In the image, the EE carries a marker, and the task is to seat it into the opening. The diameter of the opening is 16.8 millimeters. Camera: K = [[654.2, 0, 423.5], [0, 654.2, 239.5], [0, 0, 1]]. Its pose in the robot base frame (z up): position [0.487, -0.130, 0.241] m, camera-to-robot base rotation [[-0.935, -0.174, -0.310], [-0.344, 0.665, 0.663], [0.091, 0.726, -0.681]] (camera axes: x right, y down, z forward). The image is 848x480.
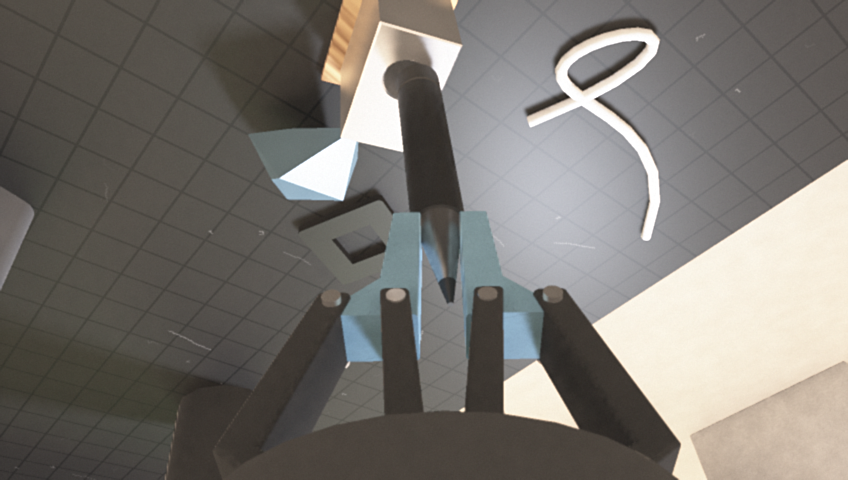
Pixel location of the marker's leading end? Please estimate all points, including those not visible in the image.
[417, 81]
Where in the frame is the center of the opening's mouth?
[405, 80]
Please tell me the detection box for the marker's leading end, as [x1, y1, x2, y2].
[398, 64, 436, 97]
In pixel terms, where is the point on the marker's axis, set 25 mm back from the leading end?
[423, 122]
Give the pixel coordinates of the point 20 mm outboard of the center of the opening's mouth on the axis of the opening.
[409, 112]
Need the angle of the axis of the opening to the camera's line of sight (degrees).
33.3
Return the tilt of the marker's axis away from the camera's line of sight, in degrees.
33.5
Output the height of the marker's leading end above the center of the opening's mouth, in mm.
3.2
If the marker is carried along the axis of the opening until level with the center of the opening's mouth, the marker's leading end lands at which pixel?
[416, 76]
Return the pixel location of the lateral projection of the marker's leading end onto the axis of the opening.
[406, 85]
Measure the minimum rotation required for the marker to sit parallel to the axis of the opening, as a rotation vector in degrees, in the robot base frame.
[0, 0, 0]
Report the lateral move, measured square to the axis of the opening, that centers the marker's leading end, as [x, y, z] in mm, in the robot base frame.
[3.4, 2.8, 0.0]
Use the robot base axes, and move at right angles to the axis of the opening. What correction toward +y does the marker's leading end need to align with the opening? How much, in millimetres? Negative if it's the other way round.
2.8
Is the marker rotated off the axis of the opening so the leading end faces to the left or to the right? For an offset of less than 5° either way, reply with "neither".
neither
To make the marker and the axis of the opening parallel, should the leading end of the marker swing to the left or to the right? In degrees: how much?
0.0°
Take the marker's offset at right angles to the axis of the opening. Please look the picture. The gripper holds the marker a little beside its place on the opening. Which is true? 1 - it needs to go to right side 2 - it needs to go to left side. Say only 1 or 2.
2
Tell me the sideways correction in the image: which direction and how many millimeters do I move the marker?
Left, 4.3 mm
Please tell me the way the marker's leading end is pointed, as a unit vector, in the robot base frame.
[0.00, 0.00, -1.00]
